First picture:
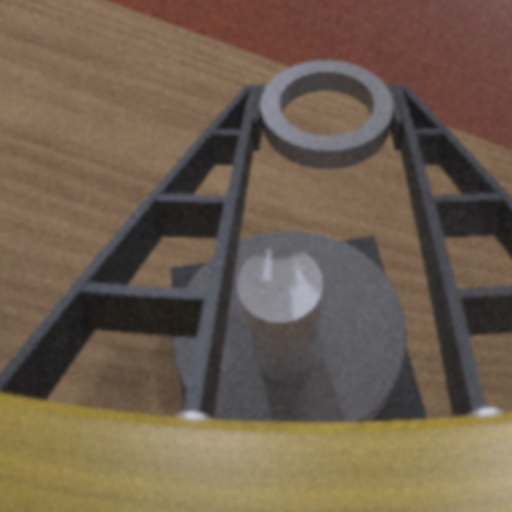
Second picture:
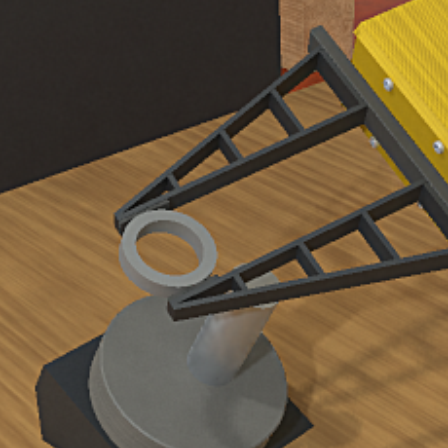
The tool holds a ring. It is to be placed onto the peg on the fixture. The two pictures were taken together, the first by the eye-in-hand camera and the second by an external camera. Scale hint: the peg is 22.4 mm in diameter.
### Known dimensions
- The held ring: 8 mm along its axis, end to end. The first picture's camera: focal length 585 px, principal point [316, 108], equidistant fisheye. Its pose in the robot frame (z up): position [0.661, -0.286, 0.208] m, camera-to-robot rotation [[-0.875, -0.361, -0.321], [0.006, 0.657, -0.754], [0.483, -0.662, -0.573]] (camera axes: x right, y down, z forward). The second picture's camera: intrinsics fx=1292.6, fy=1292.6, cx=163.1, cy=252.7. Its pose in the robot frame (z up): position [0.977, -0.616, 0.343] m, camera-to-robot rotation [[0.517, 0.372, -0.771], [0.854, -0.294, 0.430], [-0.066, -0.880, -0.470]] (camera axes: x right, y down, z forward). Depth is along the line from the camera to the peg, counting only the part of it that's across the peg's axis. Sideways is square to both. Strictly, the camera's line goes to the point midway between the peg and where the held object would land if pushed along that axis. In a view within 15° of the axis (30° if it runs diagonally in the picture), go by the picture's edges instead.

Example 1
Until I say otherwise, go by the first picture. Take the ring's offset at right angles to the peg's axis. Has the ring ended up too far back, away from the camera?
Yes

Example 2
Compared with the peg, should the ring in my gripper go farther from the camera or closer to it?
It should go closer to the camera.

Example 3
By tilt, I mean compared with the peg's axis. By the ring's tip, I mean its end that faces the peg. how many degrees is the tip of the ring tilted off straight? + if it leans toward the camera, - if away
+4.0°

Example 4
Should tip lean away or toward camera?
away

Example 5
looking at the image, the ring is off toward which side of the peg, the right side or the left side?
the right side

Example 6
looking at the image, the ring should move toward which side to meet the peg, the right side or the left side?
the left side
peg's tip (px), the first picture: [279, 283]
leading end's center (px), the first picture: [326, 121]
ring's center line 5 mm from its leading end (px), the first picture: [326, 108]
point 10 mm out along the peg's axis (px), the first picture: [277, 265]
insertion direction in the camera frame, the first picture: [0.00, 0.68, 0.73]
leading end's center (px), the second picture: [165, 259]
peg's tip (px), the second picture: [255, 285]
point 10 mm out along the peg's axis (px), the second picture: [264, 270]
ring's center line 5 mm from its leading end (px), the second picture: [168, 251]
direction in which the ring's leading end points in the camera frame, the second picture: [-0.22, 0.60, 0.77]
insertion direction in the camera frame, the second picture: [-0.28, 0.62, 0.73]
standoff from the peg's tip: 16.8 mm
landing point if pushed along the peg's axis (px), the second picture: [153, 286]
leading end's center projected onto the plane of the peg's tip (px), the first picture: [325, 158]
